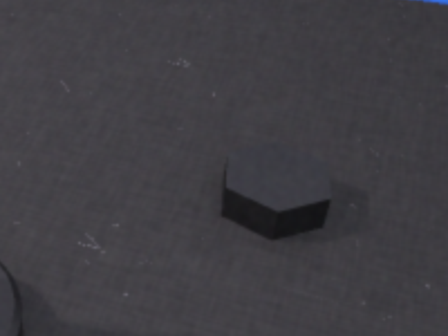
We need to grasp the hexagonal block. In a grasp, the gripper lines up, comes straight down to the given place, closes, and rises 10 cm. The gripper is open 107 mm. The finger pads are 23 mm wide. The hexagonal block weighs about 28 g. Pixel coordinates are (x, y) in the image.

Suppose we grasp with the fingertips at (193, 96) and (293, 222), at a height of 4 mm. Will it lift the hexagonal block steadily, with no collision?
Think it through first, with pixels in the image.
Way in: a finger hits the hexagonal block at (275, 206).
Answer: No
